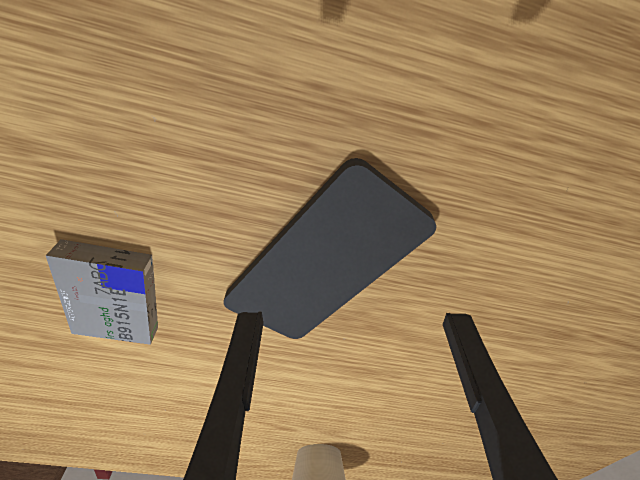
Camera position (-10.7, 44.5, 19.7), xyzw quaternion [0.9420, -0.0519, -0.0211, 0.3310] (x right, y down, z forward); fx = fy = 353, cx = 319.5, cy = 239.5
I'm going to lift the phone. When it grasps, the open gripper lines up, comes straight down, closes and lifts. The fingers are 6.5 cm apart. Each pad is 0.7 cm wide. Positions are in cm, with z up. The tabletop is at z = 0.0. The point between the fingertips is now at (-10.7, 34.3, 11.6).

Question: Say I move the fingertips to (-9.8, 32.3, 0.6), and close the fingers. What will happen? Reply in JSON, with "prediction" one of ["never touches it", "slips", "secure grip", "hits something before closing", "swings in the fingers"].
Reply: {"prediction": "hits something before closing"}
